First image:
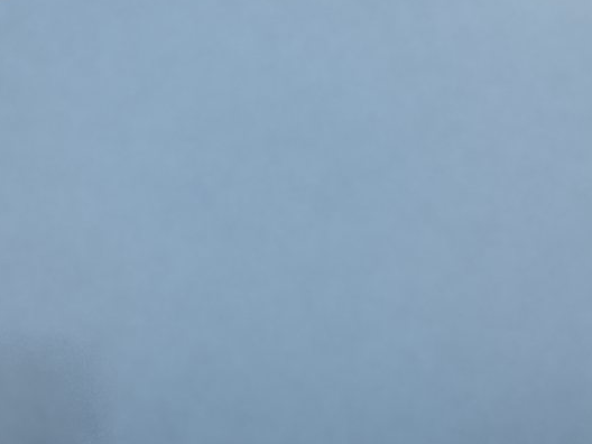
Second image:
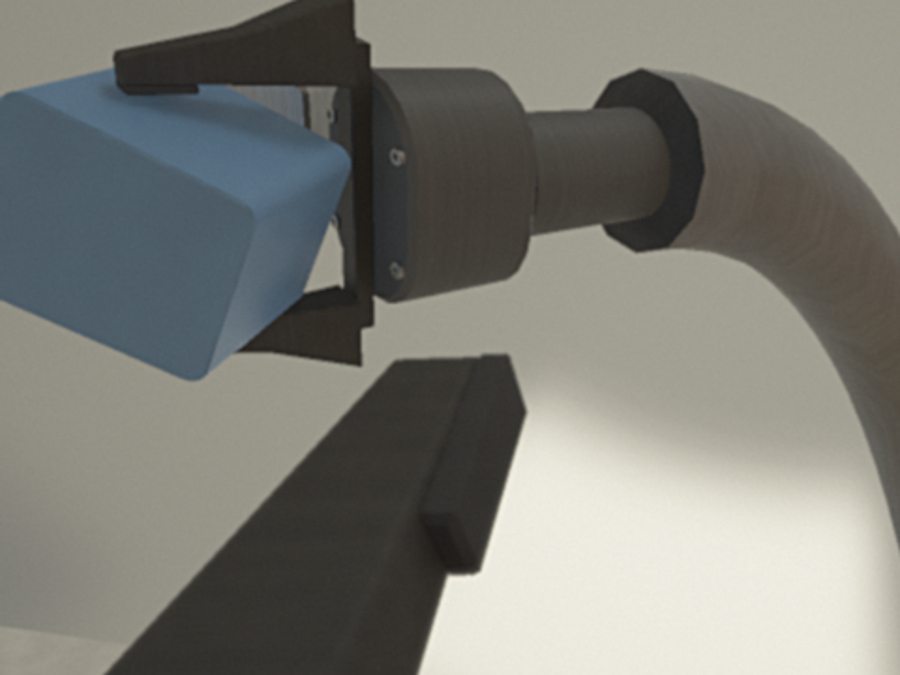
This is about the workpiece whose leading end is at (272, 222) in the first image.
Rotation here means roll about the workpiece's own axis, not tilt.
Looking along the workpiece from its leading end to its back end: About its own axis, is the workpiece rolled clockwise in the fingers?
Yes

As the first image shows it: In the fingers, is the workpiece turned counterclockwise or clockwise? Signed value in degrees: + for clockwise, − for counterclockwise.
-19

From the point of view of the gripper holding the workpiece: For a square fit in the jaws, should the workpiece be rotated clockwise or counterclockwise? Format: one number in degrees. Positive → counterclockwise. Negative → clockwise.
-19
